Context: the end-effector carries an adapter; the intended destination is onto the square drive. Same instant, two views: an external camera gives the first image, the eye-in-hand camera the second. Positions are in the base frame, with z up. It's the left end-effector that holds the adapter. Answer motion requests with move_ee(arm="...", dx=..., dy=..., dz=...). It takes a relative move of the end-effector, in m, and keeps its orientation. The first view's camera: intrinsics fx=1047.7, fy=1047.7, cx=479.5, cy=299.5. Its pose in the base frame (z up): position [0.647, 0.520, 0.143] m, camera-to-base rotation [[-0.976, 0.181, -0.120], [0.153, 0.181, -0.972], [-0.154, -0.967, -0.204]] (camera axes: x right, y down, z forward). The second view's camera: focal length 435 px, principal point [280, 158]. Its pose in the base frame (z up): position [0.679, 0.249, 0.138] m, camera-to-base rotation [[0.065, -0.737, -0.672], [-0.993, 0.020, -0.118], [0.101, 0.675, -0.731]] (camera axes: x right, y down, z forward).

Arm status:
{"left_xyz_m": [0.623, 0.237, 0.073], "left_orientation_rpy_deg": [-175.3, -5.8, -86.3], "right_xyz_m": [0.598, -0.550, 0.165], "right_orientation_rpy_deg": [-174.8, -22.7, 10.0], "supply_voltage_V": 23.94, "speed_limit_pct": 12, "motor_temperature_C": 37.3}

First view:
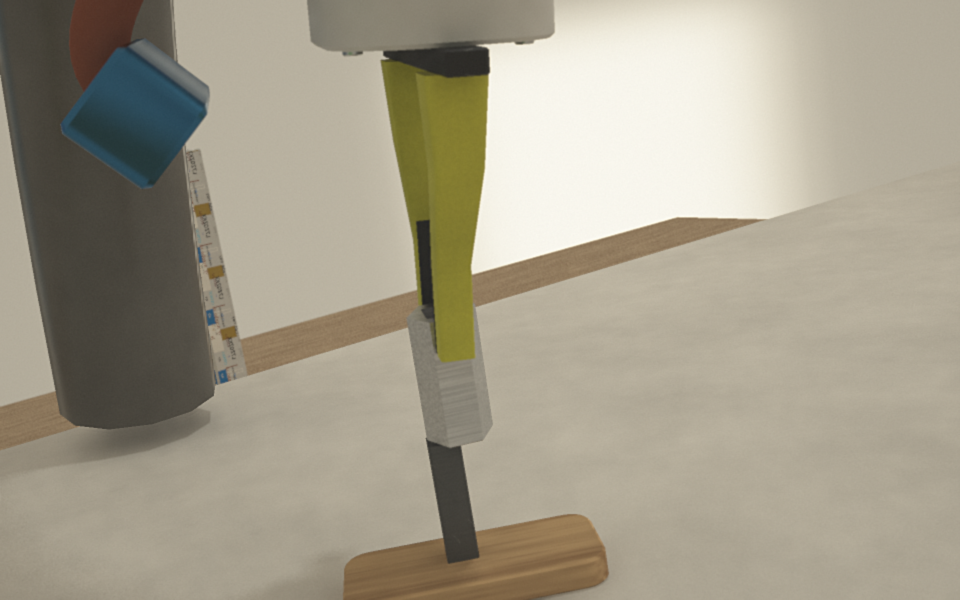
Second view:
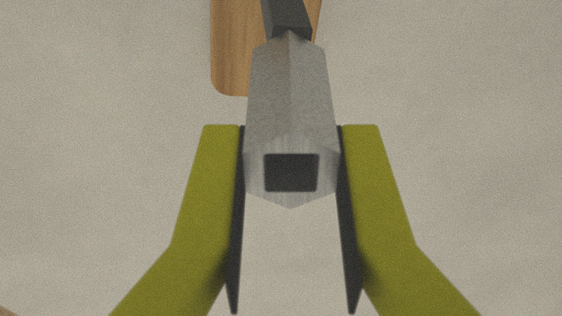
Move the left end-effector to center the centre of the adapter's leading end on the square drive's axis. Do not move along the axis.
move_ee(arm="left", dx=0.005, dy=0.000, dz=0.000)
